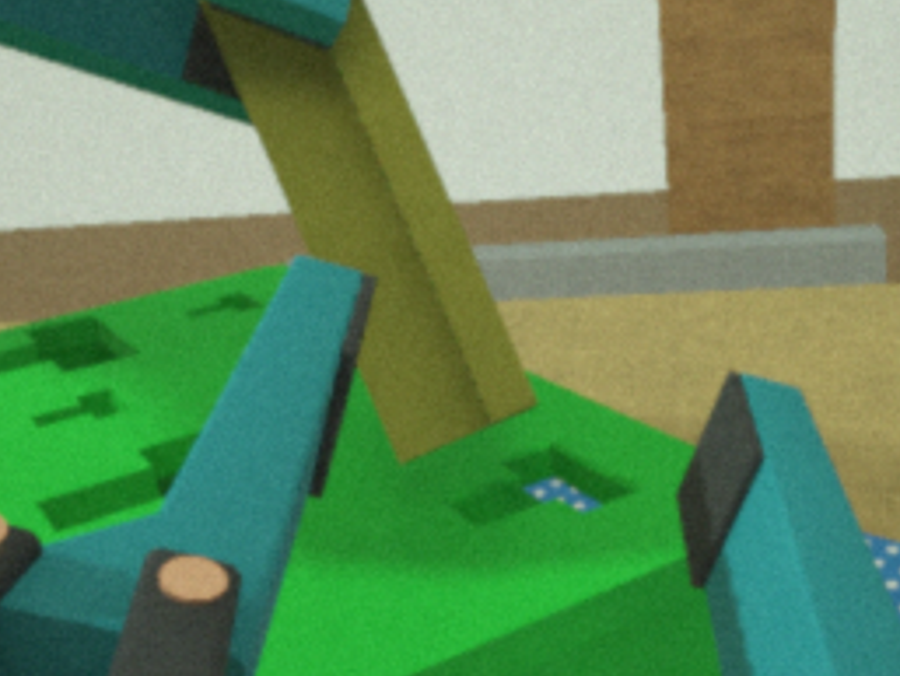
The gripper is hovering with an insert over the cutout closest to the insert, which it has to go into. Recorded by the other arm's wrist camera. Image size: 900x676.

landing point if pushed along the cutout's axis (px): (478, 514)
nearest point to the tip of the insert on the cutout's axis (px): (520, 410)
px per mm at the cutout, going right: 5.5
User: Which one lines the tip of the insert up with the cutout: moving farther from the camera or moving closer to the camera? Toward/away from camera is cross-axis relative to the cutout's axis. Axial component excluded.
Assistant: farther
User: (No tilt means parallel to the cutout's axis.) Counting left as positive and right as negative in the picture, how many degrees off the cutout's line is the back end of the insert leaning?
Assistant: 17°
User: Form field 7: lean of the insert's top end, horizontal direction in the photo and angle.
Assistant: Left, 17°
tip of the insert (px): (467, 435)
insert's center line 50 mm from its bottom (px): (351, 165)
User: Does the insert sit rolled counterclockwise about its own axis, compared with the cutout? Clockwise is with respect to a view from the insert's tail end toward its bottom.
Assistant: no
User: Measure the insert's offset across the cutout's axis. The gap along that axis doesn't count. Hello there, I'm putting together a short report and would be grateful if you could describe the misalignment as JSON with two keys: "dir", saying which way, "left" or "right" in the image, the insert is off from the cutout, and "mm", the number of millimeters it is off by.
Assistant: {"dir": "left", "mm": 9.6}
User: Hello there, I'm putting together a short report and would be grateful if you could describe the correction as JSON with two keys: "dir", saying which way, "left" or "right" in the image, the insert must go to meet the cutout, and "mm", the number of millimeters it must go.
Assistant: {"dir": "right", "mm": 9.6}
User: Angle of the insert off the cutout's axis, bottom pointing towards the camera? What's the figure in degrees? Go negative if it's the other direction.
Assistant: +24
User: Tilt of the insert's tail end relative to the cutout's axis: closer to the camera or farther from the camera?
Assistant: farther
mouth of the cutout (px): (528, 487)
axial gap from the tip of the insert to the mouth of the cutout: 15.3 mm
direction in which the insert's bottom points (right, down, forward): [0.40, 0.92, 0.01]
